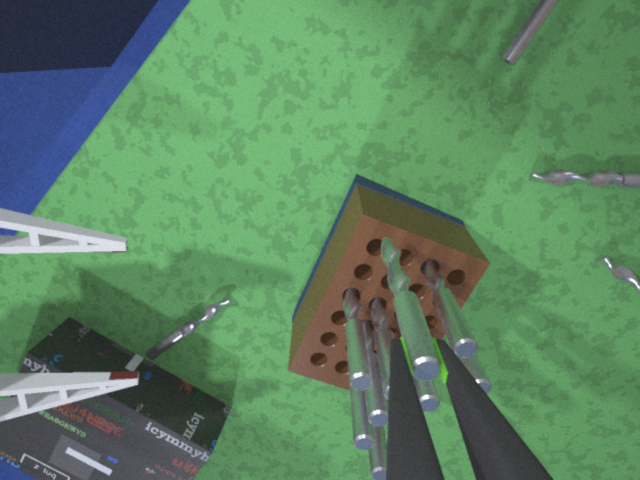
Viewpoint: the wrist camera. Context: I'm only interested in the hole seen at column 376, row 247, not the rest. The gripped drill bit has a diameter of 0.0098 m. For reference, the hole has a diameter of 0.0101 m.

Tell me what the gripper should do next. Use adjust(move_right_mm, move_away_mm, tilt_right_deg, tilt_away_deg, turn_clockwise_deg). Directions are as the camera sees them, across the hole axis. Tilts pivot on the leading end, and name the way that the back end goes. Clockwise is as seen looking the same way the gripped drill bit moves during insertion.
adjust(-6.6, 6.7, 0, 0, 0)
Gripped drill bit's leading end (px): (388, 244)
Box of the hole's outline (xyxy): [366, 239, 385, 256]
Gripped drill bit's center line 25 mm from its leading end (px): (396, 269)
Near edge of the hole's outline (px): (373, 239)
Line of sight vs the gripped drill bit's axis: 27.0 degrees
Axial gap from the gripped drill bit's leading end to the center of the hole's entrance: 13.3 mm
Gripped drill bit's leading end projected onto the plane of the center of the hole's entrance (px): (385, 233)
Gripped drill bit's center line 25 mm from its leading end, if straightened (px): (396, 269)
